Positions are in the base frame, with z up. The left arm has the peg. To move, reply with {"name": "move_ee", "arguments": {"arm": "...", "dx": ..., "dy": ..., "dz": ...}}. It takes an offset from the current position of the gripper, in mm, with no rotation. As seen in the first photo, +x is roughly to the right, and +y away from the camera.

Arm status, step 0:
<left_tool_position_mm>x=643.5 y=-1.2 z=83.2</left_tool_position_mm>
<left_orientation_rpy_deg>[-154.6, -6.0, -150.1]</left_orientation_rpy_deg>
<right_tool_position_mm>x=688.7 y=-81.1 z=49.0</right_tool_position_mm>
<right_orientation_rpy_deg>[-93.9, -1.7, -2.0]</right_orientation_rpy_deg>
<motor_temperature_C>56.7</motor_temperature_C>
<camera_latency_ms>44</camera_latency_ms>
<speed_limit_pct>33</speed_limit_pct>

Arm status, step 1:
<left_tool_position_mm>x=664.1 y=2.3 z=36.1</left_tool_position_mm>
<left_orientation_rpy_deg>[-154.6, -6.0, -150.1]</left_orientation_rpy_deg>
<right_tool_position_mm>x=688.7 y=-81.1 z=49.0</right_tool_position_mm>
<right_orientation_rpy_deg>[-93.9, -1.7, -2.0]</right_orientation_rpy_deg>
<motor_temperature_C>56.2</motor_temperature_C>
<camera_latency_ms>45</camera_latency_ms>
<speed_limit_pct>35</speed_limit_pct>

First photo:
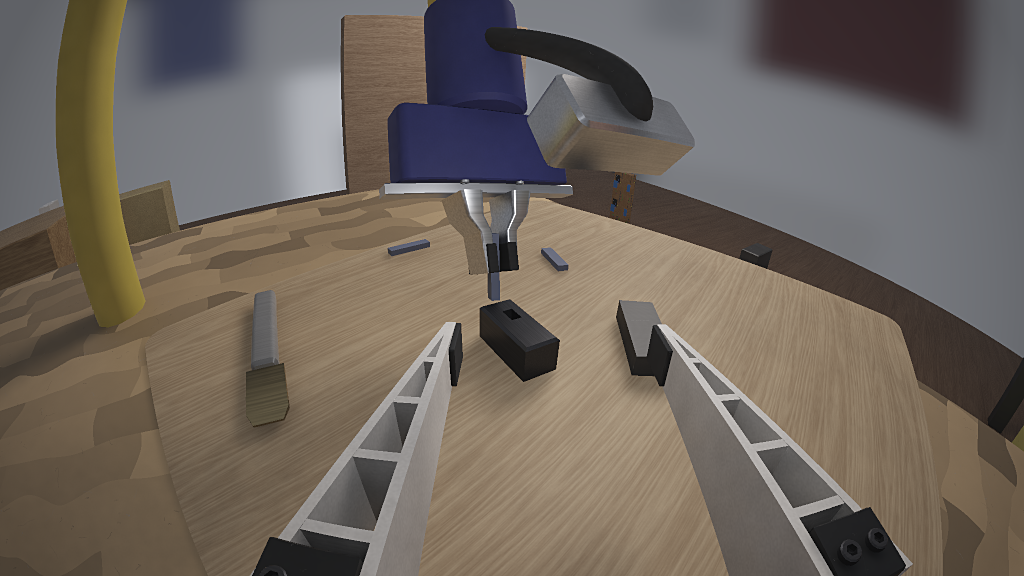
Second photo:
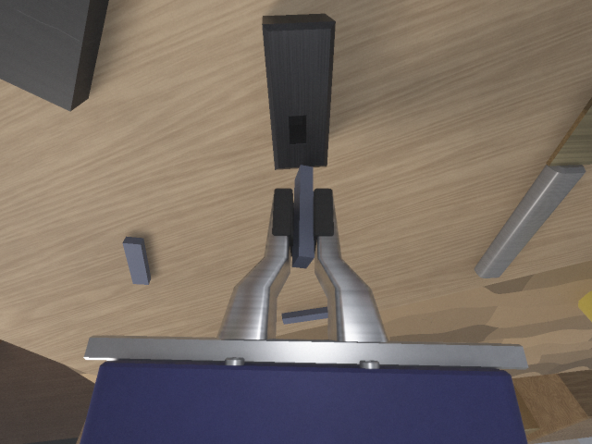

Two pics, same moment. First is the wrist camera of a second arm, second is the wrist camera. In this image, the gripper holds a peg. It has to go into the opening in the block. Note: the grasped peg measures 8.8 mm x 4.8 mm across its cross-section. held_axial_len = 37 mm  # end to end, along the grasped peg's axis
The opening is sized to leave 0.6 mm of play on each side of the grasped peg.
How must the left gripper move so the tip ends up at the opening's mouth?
{"name": "move_ee", "arguments": {"arm": "left", "dx": 9.9, "dy": -13.4, "dz": -1.5}}
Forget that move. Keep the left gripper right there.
{"name": "move_ee", "arguments": {"arm": "left", "dx": 0.0, "dy": 0.0, "dz": 0.0}}
